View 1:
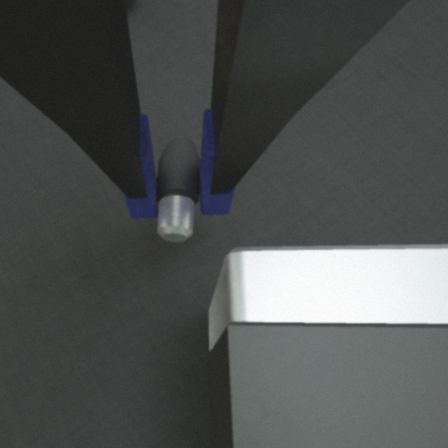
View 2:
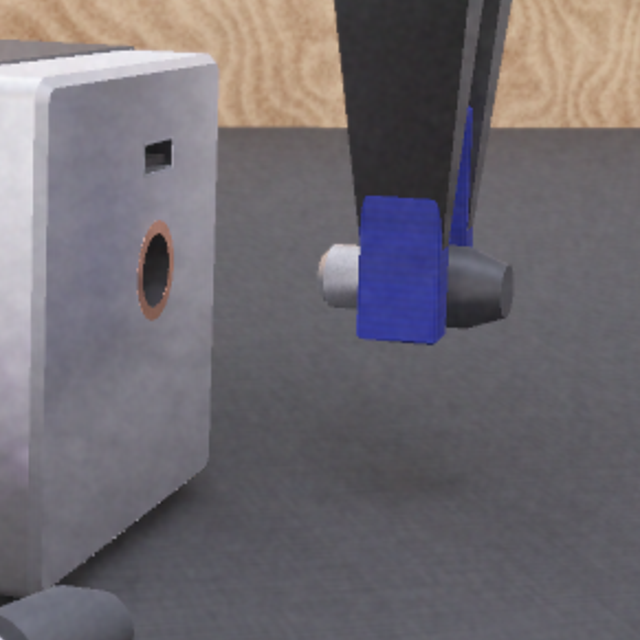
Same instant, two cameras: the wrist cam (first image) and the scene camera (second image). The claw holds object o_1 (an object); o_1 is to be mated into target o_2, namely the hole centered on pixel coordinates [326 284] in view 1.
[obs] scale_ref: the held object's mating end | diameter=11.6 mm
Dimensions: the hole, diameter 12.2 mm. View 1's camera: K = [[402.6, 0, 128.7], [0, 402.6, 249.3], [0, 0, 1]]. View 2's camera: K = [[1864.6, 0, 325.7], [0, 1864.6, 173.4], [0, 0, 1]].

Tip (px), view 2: [325, 274]
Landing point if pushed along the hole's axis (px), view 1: [174, 289]
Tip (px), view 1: [174, 237]
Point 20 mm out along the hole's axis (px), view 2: [272, 280]
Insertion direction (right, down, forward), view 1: [-0.03, 0.95, -0.32]
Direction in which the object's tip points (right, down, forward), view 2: [-0.94, -0.07, 0.33]
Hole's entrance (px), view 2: [155, 270]
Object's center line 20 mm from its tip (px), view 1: [178, 182]
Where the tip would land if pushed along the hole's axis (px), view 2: [237, 267]

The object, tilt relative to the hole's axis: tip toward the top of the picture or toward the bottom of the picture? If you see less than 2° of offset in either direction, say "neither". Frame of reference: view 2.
neither
